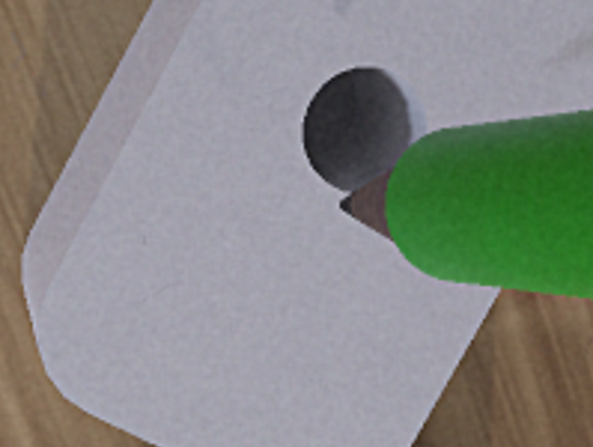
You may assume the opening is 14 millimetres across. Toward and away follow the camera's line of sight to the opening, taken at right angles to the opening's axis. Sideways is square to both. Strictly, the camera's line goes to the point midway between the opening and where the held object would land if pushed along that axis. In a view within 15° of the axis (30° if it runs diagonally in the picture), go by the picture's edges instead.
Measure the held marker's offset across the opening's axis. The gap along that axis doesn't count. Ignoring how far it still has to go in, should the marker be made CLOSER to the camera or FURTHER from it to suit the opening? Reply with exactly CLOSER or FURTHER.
FURTHER
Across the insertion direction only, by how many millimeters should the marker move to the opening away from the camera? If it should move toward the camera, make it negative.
+2.3 mm
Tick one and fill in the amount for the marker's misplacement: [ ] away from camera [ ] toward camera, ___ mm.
Toward camera, 2.3 mm
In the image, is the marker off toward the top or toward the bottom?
Bottom
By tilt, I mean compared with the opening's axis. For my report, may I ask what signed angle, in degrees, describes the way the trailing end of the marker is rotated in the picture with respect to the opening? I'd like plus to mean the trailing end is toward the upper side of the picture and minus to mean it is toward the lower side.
+11°
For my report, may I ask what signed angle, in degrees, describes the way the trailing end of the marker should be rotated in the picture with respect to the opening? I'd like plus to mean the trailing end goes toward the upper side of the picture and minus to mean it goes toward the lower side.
-11°
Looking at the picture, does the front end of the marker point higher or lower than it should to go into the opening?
lower
